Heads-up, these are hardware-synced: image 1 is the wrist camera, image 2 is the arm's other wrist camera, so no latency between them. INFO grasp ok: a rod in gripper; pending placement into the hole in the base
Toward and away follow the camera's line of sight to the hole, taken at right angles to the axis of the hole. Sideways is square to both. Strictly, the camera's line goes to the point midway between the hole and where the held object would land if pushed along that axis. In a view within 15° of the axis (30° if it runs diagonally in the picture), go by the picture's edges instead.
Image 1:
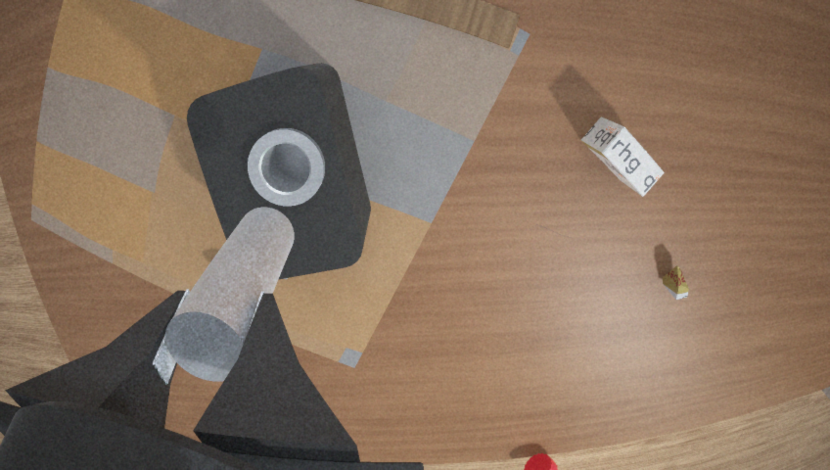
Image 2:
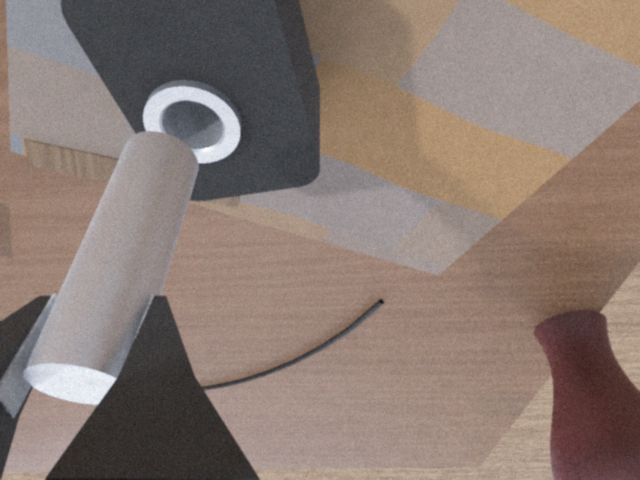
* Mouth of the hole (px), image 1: [284, 168]
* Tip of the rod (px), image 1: [266, 234]
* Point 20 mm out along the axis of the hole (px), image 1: [272, 182]
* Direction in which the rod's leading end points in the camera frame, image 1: [-0.05, -0.42, 0.91]
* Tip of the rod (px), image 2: [162, 159]
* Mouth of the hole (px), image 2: [192, 127]
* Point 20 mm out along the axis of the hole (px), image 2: [182, 165]
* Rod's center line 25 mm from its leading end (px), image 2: [138, 223]
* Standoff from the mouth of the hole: 0.035 m
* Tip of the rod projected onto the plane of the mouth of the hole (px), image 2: [182, 90]
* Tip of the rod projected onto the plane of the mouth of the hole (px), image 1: [288, 202]

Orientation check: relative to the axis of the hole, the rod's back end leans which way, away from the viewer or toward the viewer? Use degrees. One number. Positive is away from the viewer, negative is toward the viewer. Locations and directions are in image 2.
+1

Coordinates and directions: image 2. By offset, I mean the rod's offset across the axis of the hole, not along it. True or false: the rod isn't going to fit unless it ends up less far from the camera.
False

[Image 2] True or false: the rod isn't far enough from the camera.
True

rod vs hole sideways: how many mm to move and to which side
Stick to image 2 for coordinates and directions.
6 mm, right

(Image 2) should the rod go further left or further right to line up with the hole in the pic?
further right

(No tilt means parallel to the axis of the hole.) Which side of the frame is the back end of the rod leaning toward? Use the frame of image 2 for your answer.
Left

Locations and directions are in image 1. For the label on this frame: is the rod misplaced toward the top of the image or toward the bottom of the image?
Bottom

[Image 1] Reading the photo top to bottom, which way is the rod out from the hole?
Toward the bottom
